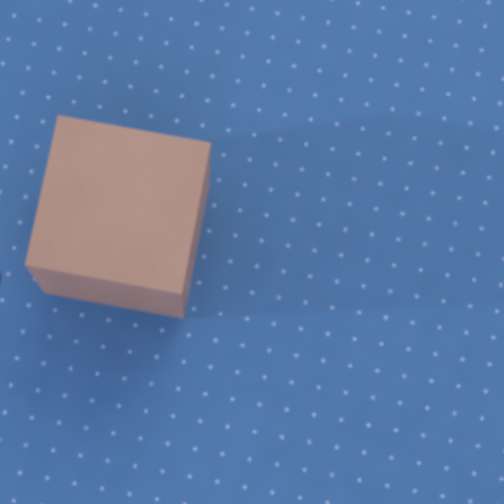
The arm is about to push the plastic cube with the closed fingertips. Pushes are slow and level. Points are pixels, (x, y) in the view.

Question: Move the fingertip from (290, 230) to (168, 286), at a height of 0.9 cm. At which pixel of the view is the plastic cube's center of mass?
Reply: (123, 221)

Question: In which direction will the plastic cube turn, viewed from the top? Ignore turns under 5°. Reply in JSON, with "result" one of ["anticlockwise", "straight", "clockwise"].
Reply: {"result": "clockwise"}
